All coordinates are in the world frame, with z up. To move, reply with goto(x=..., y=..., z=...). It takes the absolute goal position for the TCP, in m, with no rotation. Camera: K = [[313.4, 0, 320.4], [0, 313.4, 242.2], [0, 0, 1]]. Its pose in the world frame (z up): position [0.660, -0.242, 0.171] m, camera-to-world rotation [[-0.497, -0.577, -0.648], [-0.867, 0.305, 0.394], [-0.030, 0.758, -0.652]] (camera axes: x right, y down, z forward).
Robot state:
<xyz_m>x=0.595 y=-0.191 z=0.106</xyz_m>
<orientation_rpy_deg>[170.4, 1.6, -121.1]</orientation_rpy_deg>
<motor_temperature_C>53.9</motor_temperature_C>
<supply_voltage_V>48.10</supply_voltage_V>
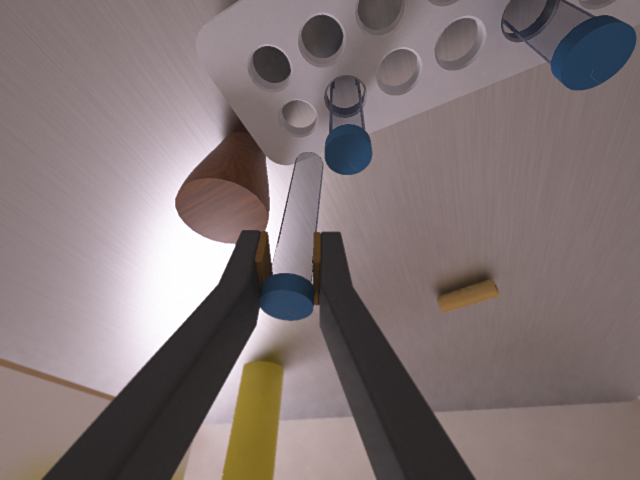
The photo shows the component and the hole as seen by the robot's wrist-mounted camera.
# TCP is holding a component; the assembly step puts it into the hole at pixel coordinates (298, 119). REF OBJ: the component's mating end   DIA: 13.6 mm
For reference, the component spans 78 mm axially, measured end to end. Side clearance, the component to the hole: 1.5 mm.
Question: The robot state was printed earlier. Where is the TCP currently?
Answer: x=0.595 y=-0.191 z=0.106
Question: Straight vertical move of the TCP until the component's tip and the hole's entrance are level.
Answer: goto(x=0.595, y=-0.191, z=0.094)
